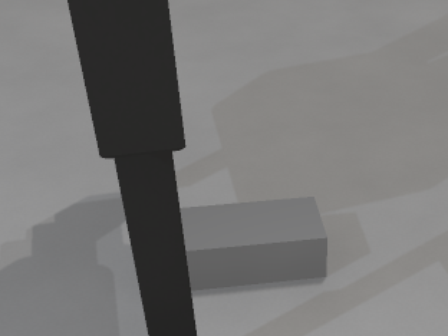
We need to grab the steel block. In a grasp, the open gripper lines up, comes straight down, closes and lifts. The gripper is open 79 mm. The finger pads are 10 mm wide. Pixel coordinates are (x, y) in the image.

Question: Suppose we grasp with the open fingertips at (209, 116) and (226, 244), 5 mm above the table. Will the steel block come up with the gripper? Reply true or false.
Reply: false
